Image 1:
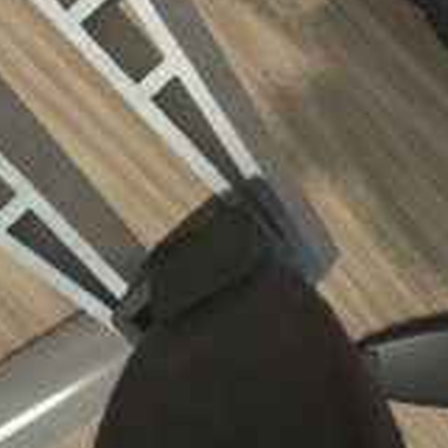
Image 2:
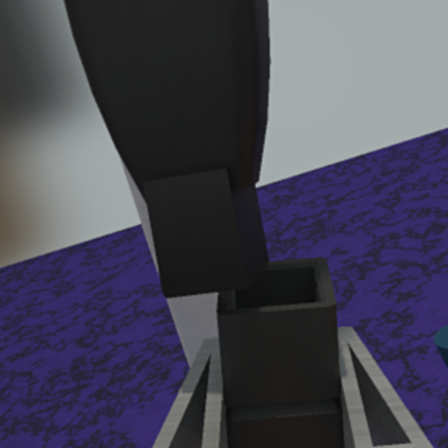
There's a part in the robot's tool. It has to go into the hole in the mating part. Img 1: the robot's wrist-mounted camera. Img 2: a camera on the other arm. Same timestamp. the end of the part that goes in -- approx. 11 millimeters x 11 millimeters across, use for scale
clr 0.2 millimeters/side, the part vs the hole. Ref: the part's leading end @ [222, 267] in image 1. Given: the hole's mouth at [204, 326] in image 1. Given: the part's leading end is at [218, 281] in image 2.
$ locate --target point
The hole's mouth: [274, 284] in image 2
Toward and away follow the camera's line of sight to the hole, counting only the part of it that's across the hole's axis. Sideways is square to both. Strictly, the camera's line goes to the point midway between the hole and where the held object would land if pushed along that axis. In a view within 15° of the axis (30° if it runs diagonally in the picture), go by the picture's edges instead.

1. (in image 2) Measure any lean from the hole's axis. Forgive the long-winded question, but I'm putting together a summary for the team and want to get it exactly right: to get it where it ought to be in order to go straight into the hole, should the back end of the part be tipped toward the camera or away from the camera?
Toward
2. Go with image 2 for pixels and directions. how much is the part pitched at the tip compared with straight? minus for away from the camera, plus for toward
+11°
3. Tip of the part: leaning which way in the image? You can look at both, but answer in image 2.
Right
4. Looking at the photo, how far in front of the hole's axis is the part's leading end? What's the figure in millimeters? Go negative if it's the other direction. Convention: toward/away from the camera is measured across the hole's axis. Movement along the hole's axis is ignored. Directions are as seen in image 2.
4
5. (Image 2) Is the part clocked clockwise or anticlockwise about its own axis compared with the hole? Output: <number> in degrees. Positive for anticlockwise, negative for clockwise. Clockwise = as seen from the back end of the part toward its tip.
-14
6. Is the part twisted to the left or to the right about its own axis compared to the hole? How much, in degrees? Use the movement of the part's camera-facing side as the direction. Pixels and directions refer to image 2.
left, 14 degrees
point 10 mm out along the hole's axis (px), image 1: [186, 364]
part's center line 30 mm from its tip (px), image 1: [236, 408]
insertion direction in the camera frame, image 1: [0.15, -0.19, 0.97]
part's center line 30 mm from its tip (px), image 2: [177, 51]
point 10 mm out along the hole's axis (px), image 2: [269, 213]
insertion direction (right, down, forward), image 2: [0.06, 0.98, 0.18]
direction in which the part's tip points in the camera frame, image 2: [0.18, 0.98, -0.01]
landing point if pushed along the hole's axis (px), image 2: [220, 301]
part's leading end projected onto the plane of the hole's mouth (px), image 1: [227, 258]
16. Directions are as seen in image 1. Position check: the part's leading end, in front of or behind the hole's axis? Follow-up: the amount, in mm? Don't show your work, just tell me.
in front, 8 mm
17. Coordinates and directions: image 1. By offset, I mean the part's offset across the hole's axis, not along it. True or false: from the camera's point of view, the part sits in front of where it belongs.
True
